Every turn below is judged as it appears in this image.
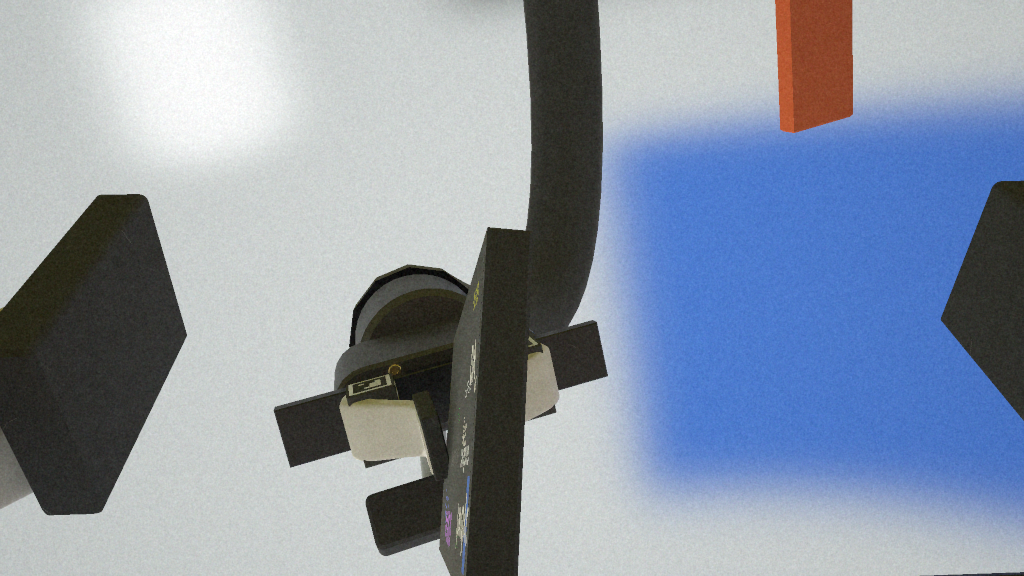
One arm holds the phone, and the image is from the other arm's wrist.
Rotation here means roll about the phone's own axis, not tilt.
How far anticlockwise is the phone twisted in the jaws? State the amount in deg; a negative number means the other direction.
-19
